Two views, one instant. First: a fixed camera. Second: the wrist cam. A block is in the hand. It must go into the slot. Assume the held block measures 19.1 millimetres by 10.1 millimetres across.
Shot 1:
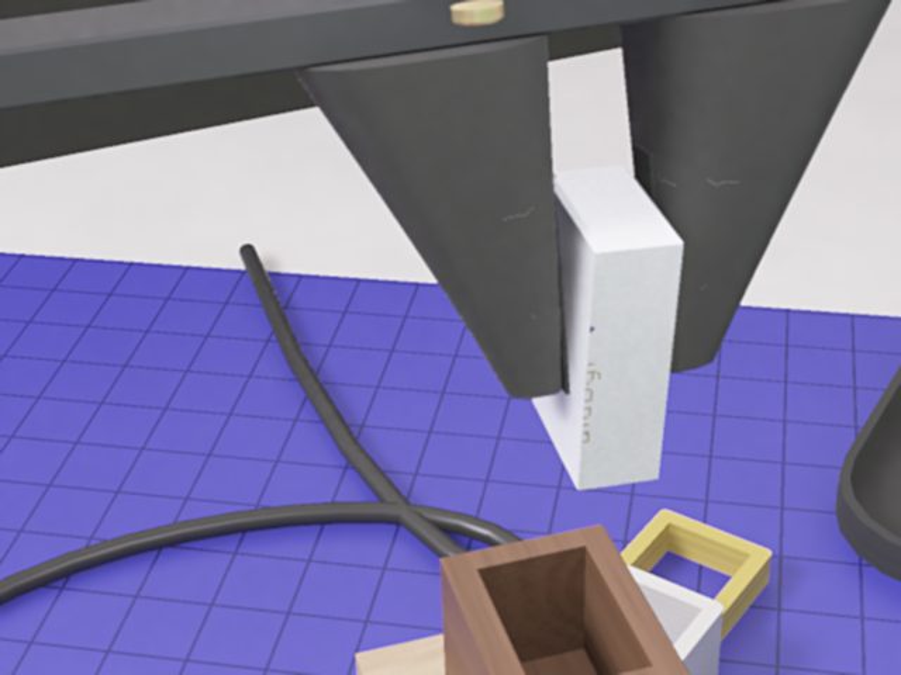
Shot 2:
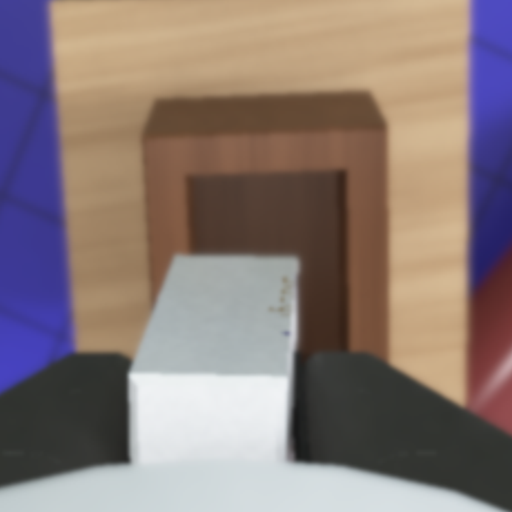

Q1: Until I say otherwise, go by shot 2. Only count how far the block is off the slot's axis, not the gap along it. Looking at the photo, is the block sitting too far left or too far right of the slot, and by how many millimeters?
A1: Too far left, 3 mm

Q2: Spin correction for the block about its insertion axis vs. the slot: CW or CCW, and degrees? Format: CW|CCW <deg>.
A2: CCW 2

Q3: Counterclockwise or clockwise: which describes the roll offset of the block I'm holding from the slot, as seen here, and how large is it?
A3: Clockwise, 2°.

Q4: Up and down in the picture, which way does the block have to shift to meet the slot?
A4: Down

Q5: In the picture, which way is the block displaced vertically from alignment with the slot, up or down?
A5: Up

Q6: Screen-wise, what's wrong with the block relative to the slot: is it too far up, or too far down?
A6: It's too far up on the screen.

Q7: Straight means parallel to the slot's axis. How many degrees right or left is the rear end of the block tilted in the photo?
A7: 3° left.

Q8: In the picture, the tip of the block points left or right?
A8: right
